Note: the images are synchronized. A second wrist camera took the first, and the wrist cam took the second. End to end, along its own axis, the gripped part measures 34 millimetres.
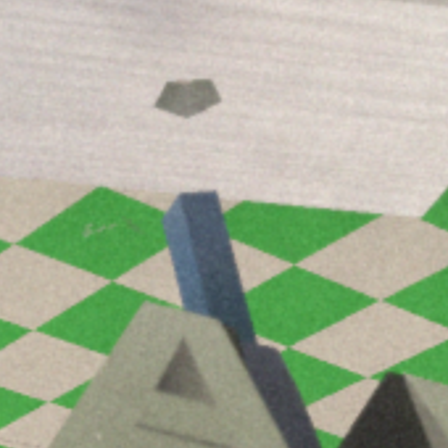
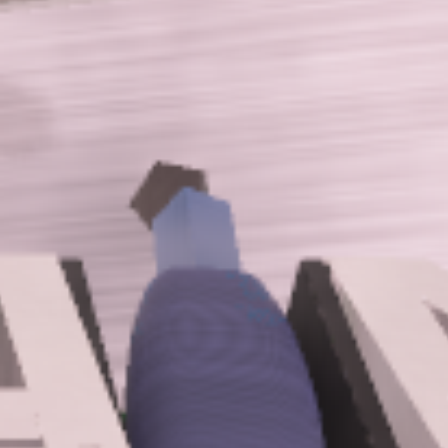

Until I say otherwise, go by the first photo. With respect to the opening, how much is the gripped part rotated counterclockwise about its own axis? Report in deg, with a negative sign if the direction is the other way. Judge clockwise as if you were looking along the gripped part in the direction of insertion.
-9
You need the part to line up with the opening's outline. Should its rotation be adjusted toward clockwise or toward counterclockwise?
It should be adjusted toward counterclockwise.
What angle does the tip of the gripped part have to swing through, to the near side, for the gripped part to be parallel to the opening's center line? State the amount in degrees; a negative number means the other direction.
8
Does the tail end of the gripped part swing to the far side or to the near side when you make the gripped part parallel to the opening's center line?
far side
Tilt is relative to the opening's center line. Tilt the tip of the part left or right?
Right
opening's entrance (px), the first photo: (188, 97)
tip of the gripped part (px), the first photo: (193, 208)
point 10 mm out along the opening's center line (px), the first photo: (199, 243)
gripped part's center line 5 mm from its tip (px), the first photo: (210, 275)
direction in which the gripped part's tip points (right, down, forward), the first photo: [-0.10, -0.85, 0.52]
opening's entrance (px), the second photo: (172, 200)
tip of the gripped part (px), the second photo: (193, 222)
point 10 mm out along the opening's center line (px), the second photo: (195, 231)
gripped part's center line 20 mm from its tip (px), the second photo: (216, 393)
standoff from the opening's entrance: 7.7 mm
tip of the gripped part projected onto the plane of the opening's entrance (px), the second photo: (175, 199)
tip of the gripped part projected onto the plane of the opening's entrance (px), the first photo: (185, 98)
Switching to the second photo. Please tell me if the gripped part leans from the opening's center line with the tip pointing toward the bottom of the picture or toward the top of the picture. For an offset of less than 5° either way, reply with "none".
up
